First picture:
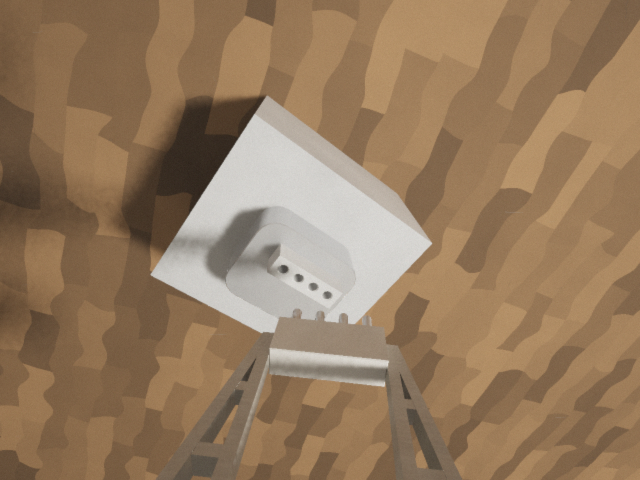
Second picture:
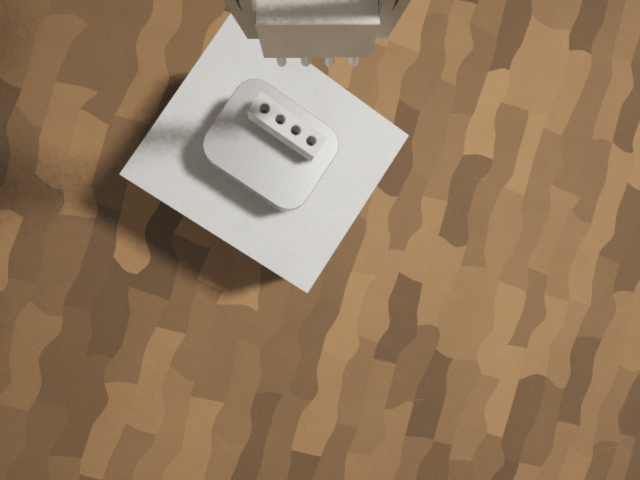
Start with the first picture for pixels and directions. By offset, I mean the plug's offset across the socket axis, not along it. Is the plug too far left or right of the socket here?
right
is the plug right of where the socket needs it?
yes
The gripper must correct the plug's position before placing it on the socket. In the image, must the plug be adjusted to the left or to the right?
To the left
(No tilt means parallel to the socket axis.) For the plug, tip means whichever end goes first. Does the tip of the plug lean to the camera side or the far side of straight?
It leans to the far side, by 6°.
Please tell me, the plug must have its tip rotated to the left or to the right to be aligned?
To the left.
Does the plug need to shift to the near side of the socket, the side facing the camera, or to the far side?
far
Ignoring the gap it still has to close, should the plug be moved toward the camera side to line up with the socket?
No
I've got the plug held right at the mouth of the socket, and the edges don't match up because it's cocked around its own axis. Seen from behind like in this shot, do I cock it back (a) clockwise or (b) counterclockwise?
a
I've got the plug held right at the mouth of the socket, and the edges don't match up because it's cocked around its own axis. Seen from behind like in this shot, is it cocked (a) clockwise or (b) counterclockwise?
b
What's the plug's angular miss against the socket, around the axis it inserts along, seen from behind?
33 degrees counterclockwise
